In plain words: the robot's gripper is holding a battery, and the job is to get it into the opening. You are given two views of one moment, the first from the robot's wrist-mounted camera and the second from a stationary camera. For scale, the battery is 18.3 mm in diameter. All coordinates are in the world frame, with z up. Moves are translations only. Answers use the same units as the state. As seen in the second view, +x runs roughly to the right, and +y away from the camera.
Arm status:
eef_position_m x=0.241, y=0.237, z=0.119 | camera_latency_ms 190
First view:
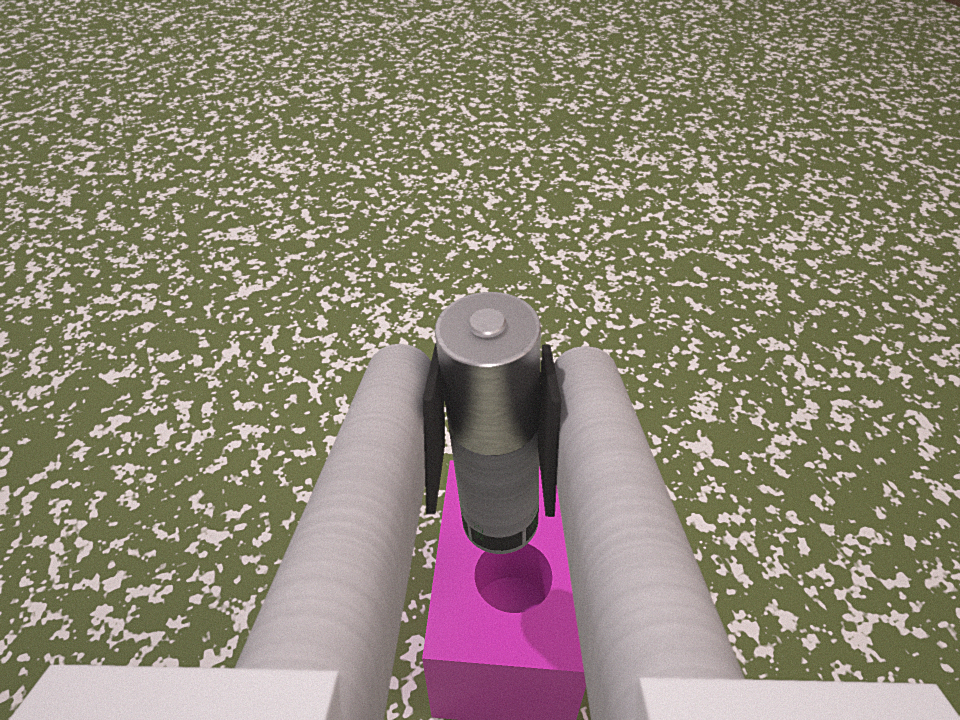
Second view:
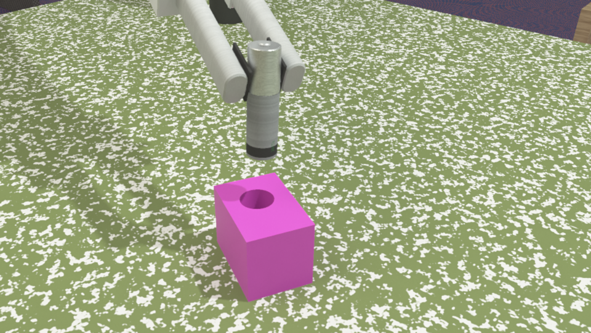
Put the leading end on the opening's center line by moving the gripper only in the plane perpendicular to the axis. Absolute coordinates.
x=0.238, y=0.234, z=0.119
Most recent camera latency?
190 ms
